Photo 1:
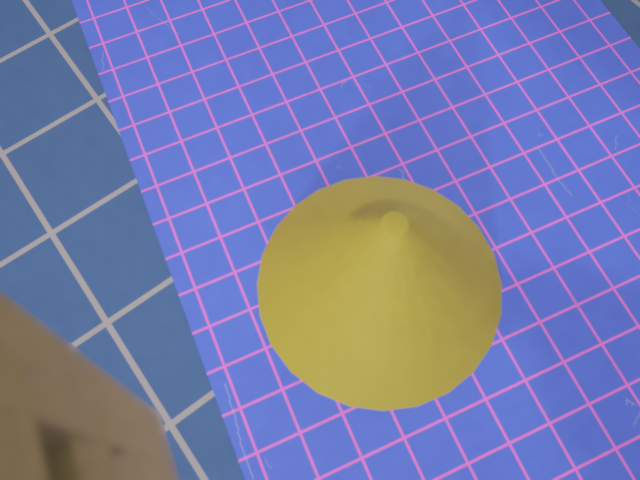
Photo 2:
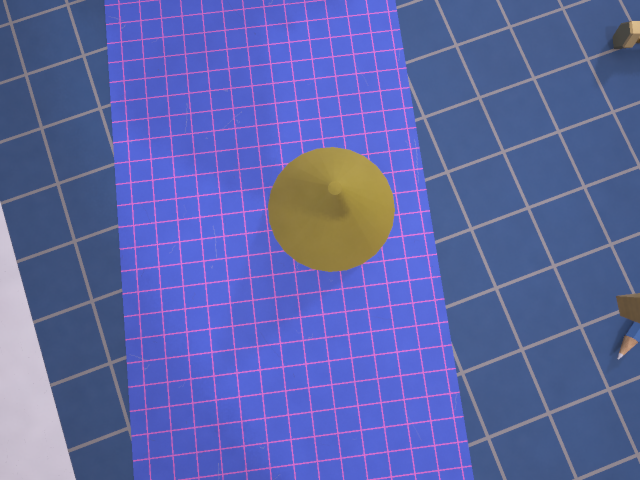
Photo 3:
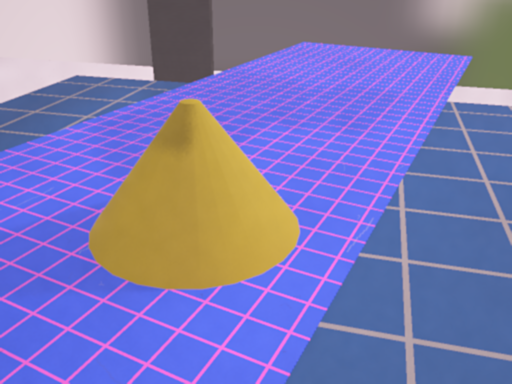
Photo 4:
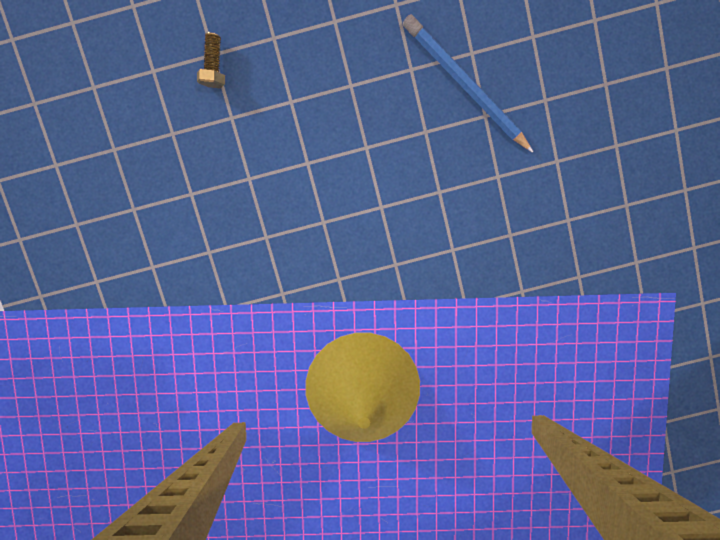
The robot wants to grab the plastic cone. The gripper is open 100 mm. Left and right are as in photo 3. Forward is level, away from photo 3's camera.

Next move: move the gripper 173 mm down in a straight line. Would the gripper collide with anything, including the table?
Yes.
